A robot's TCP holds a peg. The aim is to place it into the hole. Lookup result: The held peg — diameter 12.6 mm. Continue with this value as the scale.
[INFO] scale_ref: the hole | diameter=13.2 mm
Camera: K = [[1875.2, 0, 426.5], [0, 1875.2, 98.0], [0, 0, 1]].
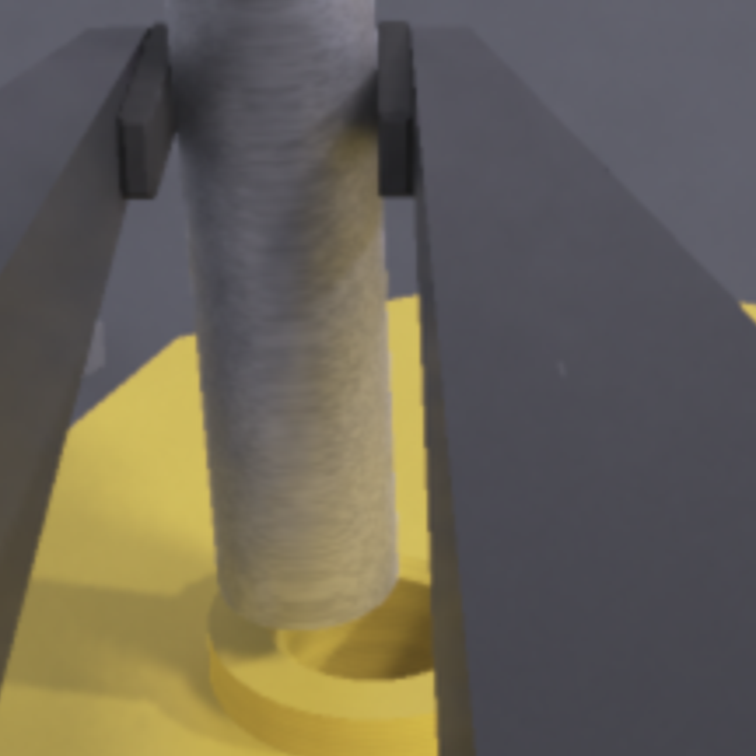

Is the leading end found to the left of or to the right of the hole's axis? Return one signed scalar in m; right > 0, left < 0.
-0.0047
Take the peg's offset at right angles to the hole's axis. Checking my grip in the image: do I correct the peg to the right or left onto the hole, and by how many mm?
Right, 4.7 mm
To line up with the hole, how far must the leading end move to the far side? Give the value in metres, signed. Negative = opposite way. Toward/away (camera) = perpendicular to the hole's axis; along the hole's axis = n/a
0.0016
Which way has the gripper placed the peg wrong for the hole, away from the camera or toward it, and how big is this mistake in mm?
Toward the camera, 1.6 mm.
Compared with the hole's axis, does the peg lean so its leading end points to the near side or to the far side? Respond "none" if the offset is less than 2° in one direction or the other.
Far side
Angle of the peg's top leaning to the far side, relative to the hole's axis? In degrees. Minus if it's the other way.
-4.6
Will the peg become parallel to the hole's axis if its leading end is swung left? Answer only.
Yes
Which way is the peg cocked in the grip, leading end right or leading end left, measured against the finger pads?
Right
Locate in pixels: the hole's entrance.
[375, 613]
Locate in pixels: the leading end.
[308, 570]
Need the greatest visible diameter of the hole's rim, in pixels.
184 px
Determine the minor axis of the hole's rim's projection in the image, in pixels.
107 px
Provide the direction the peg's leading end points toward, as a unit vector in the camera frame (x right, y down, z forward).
[0.03, 0.92, 0.40]
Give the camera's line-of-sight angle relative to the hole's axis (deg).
55.8°
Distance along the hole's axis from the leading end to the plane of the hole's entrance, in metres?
0.0047 m
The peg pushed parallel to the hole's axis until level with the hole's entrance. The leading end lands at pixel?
[309, 628]
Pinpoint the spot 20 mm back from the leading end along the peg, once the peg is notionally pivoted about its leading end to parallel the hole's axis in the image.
[303, 308]
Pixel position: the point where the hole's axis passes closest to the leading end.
[374, 556]
